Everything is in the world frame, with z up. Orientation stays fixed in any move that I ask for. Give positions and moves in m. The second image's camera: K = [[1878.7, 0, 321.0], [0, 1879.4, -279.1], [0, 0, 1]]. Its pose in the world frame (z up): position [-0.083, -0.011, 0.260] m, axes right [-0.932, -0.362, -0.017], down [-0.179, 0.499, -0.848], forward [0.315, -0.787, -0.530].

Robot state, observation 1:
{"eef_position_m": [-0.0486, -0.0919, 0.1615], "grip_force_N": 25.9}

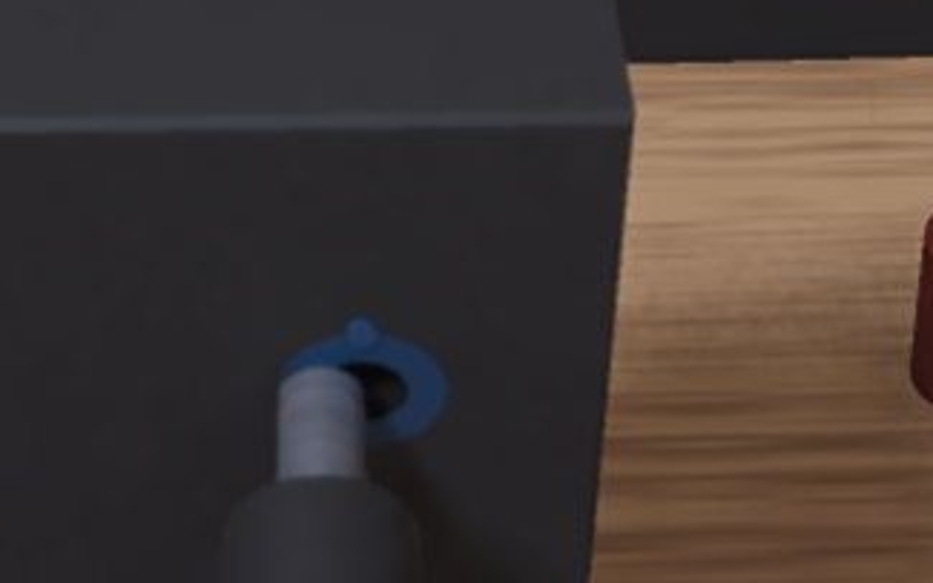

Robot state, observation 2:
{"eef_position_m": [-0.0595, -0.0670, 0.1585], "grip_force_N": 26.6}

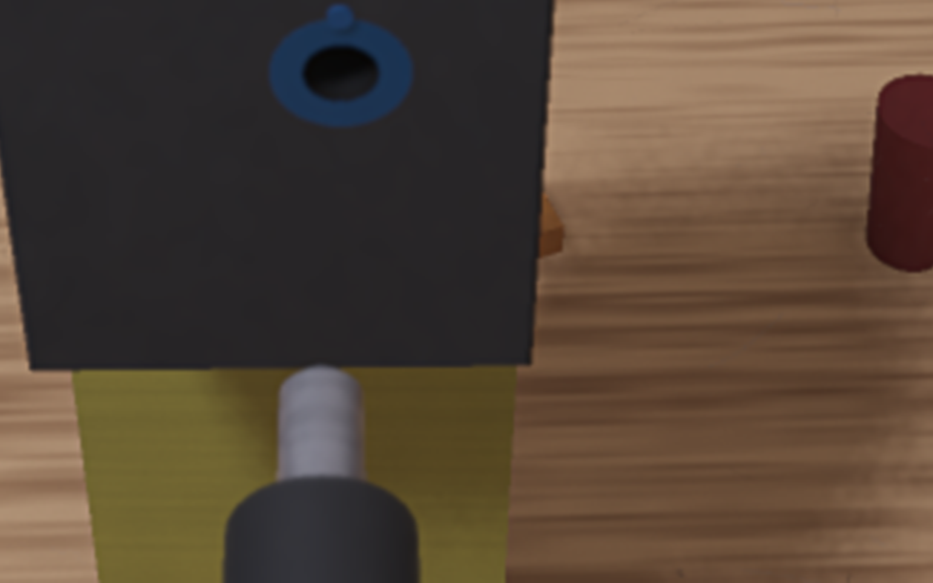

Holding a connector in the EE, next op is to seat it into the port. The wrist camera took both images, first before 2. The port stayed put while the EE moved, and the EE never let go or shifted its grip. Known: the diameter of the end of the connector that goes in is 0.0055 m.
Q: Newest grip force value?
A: 26.6 N
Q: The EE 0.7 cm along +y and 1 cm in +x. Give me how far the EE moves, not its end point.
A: [0.0100, 0.0070, 0.0000]
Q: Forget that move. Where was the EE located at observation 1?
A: [-0.0486, -0.0919, 0.1615]
